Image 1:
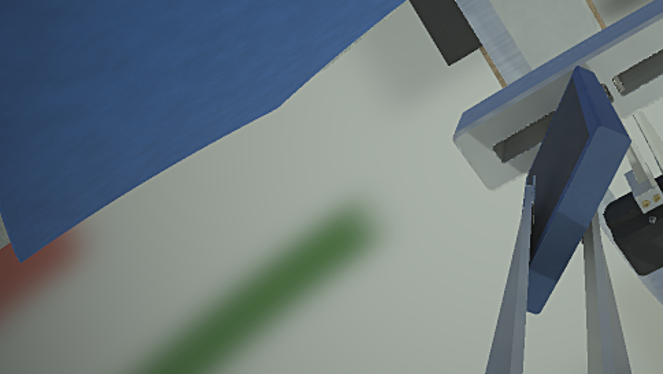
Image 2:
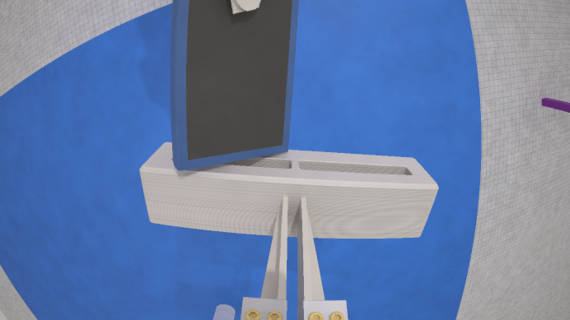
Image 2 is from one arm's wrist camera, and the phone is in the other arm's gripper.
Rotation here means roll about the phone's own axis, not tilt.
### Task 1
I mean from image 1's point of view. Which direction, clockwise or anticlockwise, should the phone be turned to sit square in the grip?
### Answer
anticlockwise
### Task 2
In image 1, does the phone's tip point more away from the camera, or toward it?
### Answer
away
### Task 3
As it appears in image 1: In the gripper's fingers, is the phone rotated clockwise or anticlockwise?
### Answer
clockwise
